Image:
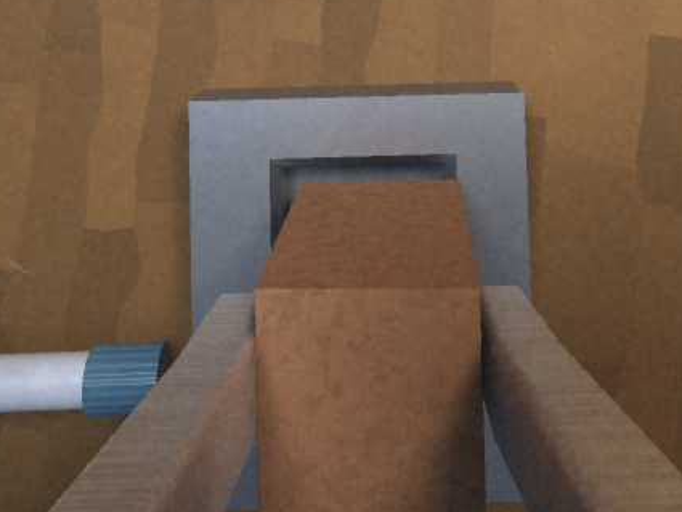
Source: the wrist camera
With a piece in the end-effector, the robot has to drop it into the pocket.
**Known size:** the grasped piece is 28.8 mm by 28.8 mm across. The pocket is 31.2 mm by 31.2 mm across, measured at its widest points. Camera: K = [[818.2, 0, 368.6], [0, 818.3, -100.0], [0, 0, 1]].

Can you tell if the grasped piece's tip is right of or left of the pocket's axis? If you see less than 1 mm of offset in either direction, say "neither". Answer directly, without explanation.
right
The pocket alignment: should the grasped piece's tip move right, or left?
left
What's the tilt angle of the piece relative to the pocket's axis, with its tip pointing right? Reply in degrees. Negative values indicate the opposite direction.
4
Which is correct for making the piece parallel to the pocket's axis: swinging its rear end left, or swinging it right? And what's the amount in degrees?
4 degrees right
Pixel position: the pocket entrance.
[365, 251]
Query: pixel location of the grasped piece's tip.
[382, 260]
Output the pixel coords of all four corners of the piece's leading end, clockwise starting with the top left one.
[302, 181], [459, 179], [463, 340], [305, 340]
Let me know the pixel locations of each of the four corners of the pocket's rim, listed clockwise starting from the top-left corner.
[280, 169], [445, 164], [450, 334], [283, 339]
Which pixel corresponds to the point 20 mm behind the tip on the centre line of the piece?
[377, 310]
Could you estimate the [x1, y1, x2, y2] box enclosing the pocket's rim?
[280, 164, 450, 339]
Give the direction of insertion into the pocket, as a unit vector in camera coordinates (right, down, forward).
[-0.01, 0.05, 1.00]
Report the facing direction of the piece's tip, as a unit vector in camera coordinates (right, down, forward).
[0.05, 0.04, 1.00]
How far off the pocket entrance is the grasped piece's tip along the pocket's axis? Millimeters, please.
3 mm
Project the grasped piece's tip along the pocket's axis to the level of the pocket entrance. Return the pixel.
[382, 253]
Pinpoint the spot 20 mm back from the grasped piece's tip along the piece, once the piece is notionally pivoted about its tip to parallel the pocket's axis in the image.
[385, 309]
